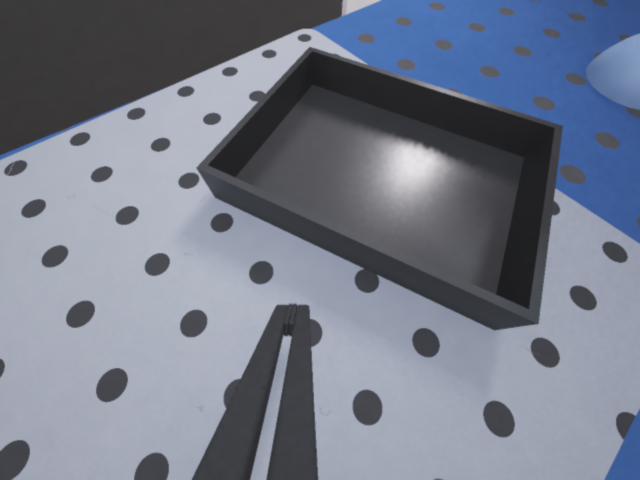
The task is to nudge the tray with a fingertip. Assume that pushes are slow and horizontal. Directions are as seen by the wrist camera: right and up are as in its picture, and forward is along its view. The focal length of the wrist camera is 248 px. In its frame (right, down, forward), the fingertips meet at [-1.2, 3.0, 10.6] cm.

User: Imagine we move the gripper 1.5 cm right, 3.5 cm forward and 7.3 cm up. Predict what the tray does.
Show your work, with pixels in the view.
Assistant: The push goes from [292, 309] to [326, 163].
In the view, it goes mostly up.
The center of mass is at [382, 169]. Projected to the push's height, it's at [385, 161].
The push's line passes left of the center of mass.
Pushing up, left of the center of mass, turns it clockwise.
Answer: It slides, and turns clockwise by about 20° (seen from above).

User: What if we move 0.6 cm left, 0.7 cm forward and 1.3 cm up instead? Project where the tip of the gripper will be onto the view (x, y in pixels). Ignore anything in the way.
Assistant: [281, 276]

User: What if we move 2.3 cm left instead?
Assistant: [238, 309]

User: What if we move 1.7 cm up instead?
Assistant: [292, 270]

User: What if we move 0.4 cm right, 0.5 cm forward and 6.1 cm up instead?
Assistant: [303, 170]
